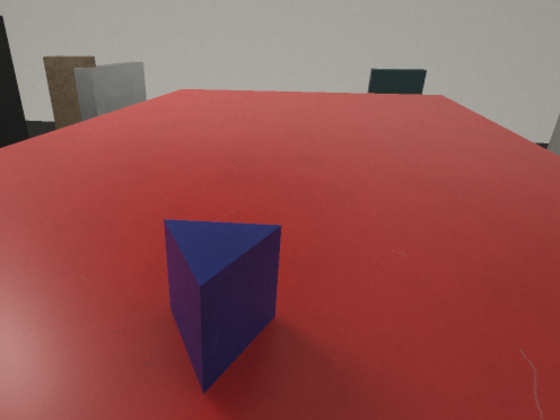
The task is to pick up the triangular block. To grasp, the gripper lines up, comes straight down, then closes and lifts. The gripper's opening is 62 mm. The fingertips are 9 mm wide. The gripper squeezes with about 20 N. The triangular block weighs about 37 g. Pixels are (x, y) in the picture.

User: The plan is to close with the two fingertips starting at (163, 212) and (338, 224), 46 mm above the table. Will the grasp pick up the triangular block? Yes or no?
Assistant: No
